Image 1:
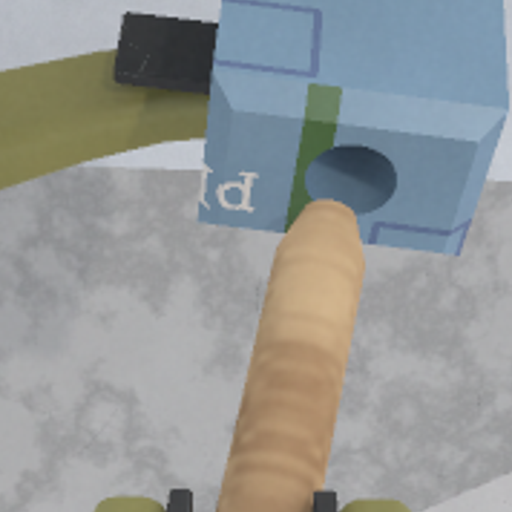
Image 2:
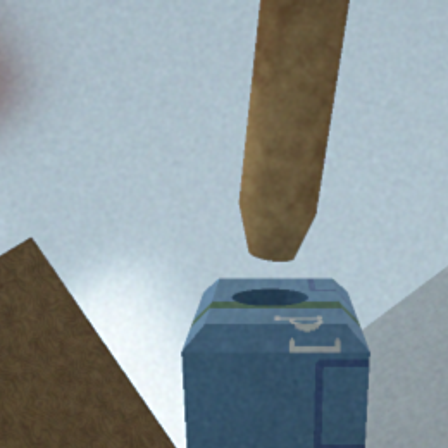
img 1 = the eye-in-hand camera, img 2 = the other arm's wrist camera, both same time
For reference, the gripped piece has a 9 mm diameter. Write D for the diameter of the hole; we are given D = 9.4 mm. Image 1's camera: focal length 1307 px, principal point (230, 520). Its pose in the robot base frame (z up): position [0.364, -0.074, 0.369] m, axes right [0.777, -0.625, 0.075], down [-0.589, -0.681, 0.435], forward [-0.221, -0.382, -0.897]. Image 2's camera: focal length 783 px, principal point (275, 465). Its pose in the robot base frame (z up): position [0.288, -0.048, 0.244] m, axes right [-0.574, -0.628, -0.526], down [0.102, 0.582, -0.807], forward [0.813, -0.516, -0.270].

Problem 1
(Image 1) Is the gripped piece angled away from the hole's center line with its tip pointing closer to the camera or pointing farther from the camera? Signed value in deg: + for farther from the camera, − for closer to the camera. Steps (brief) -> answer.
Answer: If it were straight, the gripped piece would be seen about 44° from end-on
It's seen about 51° from end-on
Its rear end leans 51 - 44 = 7° farther from the camera, so its tip points closer to the camera
Final answer: -7
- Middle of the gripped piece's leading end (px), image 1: (329, 218)
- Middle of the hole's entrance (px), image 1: (351, 181)
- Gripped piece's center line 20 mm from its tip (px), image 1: (293, 385)
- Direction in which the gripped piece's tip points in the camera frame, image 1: [0.20, -0.88, 0.43]
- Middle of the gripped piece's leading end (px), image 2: (271, 254)
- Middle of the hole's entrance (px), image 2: (270, 297)
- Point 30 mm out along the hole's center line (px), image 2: (269, 17)
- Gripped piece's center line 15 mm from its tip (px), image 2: (289, 117)
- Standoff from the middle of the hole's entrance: 5.5 mm
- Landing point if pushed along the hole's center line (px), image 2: (271, 300)
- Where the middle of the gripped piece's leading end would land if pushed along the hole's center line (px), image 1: (331, 180)
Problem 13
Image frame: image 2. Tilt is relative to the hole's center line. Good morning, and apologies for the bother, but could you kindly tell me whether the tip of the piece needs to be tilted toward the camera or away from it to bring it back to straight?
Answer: Toward
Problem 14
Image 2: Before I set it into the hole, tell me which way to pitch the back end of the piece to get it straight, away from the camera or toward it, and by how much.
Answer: Away from the camera by 6°
